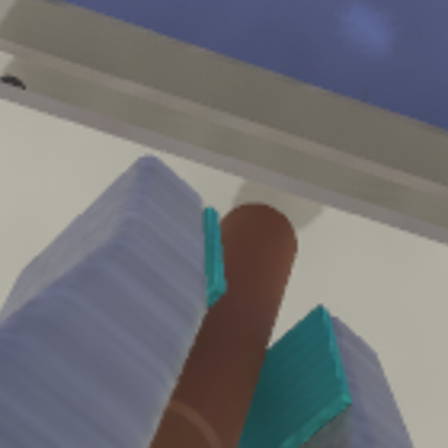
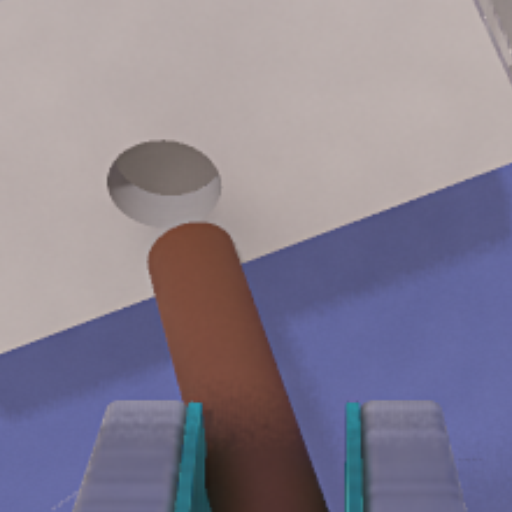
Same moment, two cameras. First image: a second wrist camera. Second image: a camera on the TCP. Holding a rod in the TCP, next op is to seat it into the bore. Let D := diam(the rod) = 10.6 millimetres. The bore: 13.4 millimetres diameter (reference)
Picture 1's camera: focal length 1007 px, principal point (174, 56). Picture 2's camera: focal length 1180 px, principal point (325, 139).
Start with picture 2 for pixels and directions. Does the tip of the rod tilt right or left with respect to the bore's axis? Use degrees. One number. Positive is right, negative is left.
-14

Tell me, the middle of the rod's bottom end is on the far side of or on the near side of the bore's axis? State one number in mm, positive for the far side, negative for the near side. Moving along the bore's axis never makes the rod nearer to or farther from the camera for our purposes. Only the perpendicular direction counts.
7.7

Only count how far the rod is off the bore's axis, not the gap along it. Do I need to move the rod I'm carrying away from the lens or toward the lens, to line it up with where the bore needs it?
I need to move it toward the lens.

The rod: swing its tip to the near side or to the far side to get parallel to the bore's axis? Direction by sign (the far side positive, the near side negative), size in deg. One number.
-3

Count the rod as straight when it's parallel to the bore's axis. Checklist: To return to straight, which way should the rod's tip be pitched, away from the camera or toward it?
The tip should be pitched 3° toward the camera.
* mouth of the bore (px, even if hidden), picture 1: (224, 285)
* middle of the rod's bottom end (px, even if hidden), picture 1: (256, 242)
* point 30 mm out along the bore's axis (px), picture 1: (235, 424)
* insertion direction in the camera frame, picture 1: [0.01, -0.27, 0.96]
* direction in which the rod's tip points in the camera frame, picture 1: [0.21, -0.10, 0.97]
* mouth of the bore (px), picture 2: (164, 185)
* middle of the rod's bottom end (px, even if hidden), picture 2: (190, 253)
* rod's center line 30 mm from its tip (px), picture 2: (249, 444)
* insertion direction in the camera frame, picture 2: [-0.03, -0.60, 0.80]
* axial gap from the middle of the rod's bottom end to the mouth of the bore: 3.0 mm
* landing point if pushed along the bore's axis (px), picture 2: (191, 237)
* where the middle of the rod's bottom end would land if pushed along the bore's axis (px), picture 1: (255, 232)

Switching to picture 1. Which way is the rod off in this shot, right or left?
It's off to the right.

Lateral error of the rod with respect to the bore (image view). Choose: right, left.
Right
